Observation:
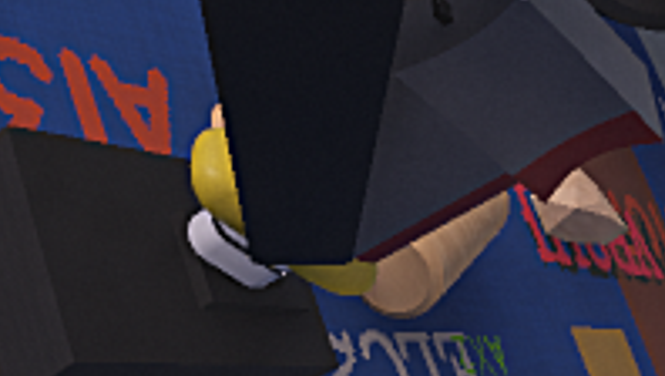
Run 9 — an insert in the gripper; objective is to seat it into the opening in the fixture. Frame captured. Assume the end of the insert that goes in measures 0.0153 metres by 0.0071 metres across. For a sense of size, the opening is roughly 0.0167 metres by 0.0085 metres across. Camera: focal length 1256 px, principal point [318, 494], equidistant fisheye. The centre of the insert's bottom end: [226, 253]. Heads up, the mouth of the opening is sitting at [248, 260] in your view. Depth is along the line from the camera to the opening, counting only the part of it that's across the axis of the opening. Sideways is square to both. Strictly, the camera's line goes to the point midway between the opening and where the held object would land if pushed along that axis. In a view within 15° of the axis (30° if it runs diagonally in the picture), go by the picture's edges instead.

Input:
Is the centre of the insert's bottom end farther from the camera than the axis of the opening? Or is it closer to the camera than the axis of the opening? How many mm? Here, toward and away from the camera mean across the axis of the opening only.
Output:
8 mm closer
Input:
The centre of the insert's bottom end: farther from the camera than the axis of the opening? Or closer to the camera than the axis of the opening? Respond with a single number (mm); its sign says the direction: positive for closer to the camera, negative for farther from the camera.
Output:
8
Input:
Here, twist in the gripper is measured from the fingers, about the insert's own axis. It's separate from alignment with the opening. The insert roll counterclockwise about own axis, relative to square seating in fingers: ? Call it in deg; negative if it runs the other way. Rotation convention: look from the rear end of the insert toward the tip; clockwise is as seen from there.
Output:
0
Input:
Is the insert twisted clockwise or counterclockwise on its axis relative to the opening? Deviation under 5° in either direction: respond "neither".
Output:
Clockwise
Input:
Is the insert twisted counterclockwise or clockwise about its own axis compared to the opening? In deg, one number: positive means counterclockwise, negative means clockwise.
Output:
-27
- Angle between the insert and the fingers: 46°
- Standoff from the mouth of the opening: 2 mm
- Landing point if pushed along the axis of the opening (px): [215, 260]
